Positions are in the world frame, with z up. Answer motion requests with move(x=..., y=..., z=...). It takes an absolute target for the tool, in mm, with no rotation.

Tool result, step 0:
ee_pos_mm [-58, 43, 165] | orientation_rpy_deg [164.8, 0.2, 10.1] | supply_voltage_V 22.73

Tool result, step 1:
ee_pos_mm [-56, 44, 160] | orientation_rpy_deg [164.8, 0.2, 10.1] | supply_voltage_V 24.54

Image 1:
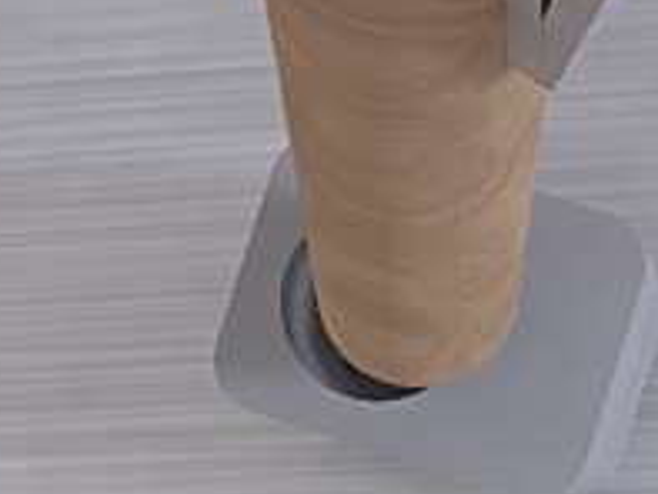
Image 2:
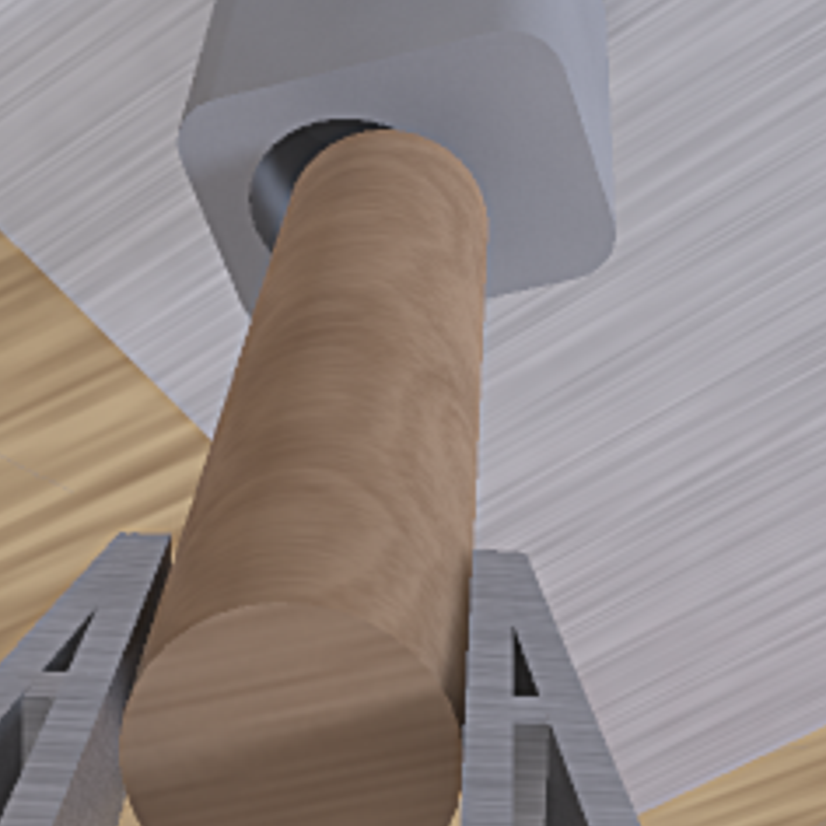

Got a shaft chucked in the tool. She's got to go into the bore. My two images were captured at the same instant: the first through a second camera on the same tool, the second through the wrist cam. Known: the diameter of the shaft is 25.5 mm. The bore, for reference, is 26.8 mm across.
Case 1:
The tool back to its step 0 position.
move(x=-58, y=43, z=165)
